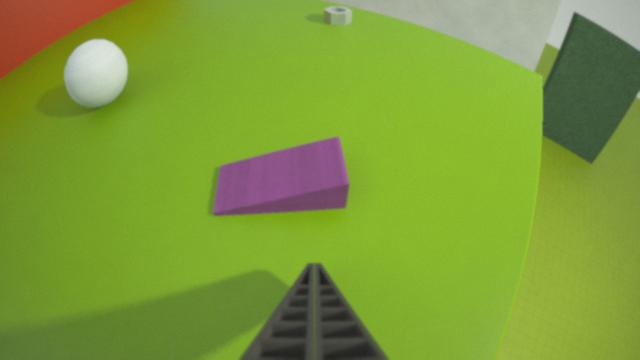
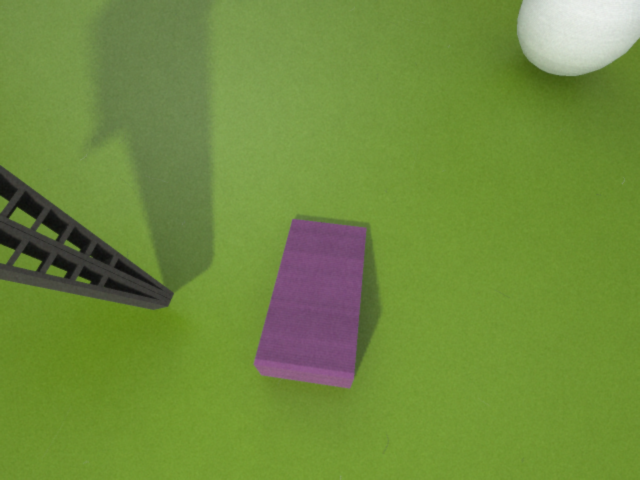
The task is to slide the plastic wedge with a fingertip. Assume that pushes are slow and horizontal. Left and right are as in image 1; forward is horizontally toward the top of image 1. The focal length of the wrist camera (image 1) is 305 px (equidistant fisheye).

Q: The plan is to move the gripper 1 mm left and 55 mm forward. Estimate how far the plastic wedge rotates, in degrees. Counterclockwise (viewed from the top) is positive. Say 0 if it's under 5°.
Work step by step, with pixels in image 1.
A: The push goes from [314, 279] to [314, 186].
In image 1, it goes mostly up.
The center of mass is at [294, 178].
The push's line passes right of the center of mass.
Pushing up, right of the center of mass, turns it counterclockwise.
Answer: 14
